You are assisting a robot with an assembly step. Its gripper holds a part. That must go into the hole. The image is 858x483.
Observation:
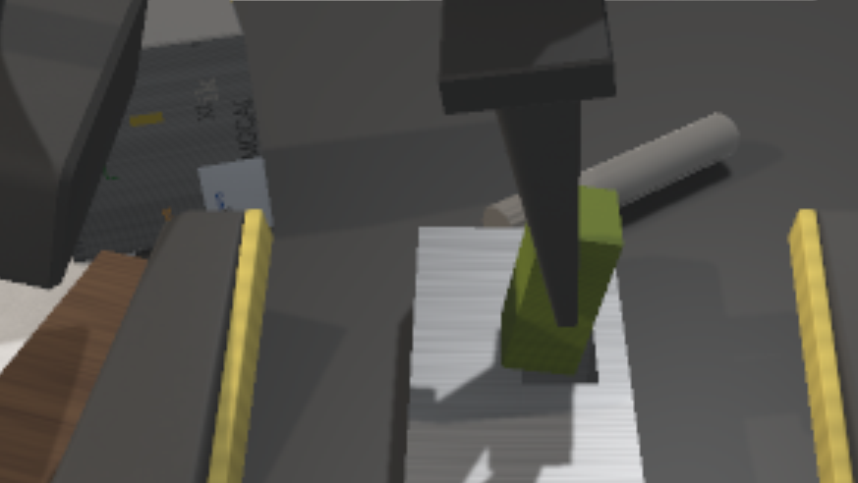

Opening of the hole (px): x=558, y=355
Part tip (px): x=537, y=343
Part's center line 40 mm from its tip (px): x=578, y=217
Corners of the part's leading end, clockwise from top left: x=501, y=312, x=570, y=321, x=574, y=375, x=502, y=367
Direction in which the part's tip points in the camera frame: [-0.21, 0.67, 0.72]
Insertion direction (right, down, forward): [-0.05, 0.70, 0.71]
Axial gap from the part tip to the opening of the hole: 1.8 mm
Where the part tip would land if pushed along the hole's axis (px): x=536, y=349
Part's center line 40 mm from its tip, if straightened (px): x=547, y=209
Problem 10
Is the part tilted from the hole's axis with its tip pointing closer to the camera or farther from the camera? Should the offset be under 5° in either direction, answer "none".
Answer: none
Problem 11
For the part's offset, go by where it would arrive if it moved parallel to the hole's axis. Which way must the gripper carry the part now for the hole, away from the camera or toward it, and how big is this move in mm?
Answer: Toward the camera, 1.4 mm.
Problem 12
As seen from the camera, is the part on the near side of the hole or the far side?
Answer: far
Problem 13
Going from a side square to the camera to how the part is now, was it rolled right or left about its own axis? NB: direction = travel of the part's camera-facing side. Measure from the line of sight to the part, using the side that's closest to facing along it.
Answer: Right
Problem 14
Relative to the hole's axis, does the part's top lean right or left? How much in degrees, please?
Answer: Right, 9°
